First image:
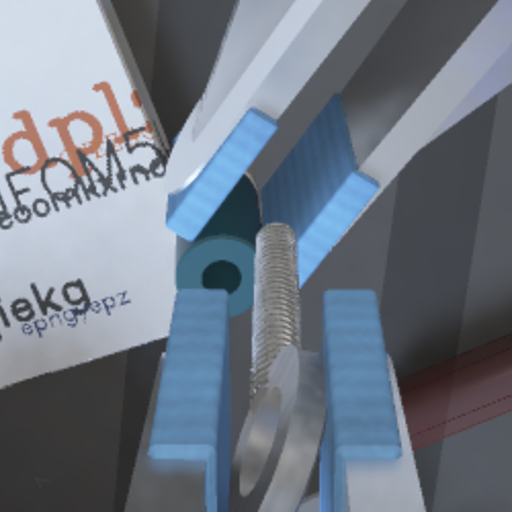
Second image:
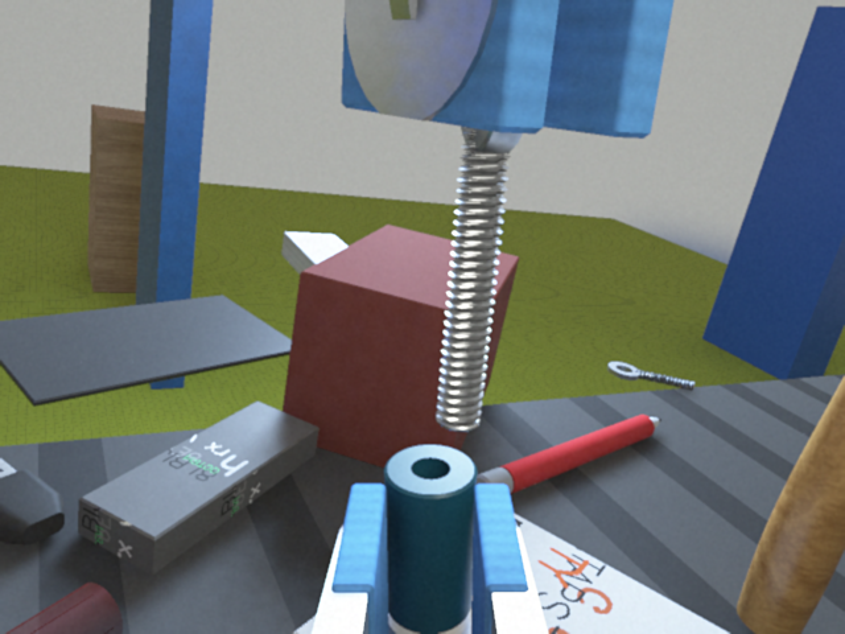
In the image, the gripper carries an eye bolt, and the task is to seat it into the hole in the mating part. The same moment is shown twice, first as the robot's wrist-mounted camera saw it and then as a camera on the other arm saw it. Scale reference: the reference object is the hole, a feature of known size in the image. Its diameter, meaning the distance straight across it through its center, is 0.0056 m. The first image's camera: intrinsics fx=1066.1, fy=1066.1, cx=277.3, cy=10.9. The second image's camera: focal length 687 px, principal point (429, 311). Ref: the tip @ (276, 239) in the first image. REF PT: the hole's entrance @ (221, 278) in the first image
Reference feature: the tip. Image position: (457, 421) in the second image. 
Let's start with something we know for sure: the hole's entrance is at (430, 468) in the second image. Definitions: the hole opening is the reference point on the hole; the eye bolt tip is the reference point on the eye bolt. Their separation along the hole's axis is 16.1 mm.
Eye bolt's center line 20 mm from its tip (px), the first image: (276, 333)
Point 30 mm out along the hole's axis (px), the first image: (228, 418)
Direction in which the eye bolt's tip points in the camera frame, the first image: [0.00, -0.27, 0.96]
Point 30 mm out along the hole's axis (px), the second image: (434, 260)
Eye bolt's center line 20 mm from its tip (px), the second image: (476, 243)
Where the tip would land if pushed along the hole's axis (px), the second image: (453, 542)
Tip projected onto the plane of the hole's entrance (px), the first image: (267, 181)
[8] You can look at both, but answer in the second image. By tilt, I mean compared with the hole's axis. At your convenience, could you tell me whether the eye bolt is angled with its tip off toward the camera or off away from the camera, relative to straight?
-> Toward
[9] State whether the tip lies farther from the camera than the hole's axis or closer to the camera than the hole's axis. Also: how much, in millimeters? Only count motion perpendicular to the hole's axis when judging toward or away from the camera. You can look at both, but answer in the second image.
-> 15.3 mm closer
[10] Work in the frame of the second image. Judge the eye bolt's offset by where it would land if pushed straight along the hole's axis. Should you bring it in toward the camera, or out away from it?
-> Out away from it
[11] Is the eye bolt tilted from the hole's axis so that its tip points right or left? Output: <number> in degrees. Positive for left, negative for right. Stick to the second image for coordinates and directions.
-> 4
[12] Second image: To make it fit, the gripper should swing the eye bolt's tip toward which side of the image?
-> Right
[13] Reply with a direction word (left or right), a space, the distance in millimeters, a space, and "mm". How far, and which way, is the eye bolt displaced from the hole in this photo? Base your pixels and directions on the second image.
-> right 3.2 mm
